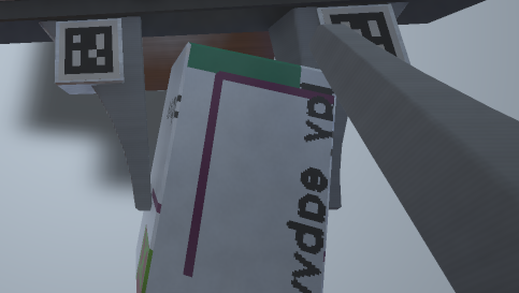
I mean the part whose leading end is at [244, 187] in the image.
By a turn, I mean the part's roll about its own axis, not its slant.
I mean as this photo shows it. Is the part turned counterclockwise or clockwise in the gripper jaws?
clockwise
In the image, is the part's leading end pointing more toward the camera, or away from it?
toward
